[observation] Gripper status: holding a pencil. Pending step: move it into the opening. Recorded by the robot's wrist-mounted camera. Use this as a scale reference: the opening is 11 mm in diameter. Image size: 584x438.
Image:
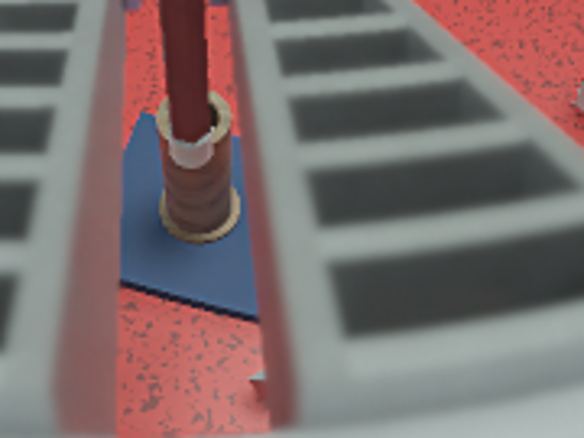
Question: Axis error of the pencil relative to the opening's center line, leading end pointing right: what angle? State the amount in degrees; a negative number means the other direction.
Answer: 0
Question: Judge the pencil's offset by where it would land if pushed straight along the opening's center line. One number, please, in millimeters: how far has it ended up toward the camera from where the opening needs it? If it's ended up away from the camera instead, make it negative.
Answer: +23.4 mm
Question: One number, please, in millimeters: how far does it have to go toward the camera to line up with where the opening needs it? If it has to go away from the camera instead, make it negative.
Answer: -23.4 mm
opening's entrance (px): [193, 117]
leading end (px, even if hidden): [191, 153]
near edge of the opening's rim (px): [195, 137]
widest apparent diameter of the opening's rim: 50 px
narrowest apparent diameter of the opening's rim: 40 px
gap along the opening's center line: 22.5 mm
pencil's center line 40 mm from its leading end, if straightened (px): [182, 24]
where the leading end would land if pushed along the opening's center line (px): [195, 207]
